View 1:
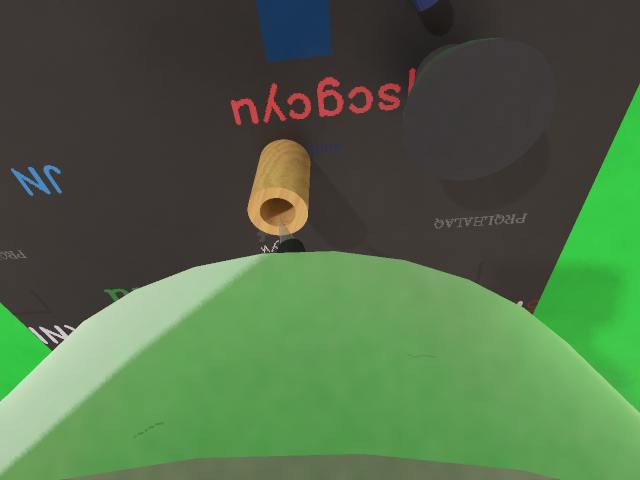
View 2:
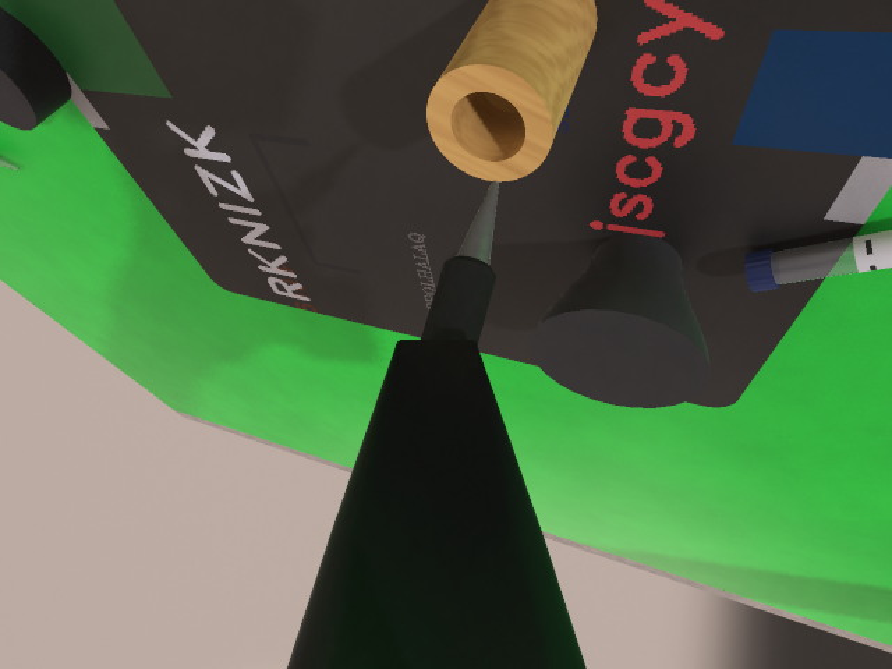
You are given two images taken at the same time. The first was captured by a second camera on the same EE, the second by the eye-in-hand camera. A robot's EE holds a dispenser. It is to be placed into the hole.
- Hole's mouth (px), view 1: (277,212)
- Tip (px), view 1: (279,220)
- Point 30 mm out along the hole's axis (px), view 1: (269,270)
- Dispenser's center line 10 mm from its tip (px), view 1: (286,237)
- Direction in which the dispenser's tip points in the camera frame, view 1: [-0.28, -0.60, 0.75]
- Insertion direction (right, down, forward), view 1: [0.02, -0.66, 0.75]
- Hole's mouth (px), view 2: (487,128)
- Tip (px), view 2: (495,182)
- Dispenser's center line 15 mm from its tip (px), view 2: (472,263)
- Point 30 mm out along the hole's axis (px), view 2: (424,252)
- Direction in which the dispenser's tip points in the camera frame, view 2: [0.28, -0.93, 0.23]
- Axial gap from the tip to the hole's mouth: 10.5 mm
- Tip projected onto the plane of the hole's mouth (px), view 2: (513,143)
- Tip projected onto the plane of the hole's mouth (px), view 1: (282,202)
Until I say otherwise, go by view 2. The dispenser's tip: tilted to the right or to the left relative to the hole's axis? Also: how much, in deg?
8° left
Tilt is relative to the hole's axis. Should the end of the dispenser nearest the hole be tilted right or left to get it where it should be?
right
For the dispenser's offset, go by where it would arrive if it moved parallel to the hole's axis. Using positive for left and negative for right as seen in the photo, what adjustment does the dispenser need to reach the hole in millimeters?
+5.2 mm
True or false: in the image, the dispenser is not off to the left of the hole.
True
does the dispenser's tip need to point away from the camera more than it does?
yes
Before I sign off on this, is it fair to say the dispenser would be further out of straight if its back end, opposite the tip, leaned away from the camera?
Yes
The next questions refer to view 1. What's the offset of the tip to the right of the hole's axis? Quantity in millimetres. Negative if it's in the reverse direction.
1.0
